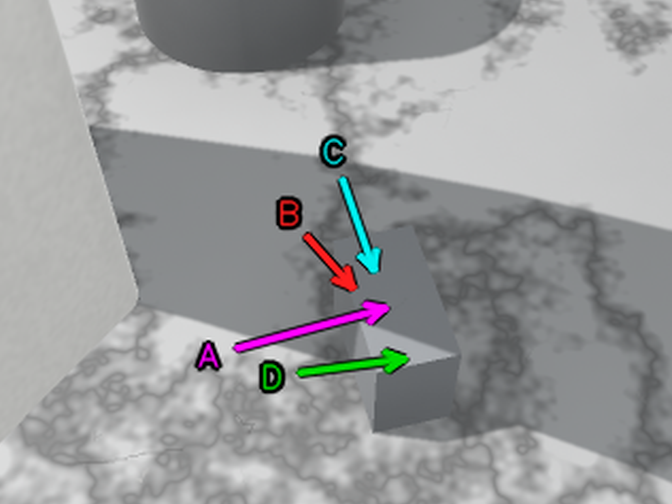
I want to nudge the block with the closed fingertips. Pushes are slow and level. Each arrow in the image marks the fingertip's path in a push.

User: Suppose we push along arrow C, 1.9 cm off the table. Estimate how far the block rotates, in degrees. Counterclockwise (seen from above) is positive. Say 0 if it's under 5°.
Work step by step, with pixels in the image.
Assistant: The push goes from (342, 180) to (373, 269).
In the image, it goes mostly down.
The center of mass is at (392, 329). Projected to the push's height, it's at (393, 322).
The push's line passes through the center of mass.
Pushing down, through the center of mass, slides it with almost no turn.
Answer: 0
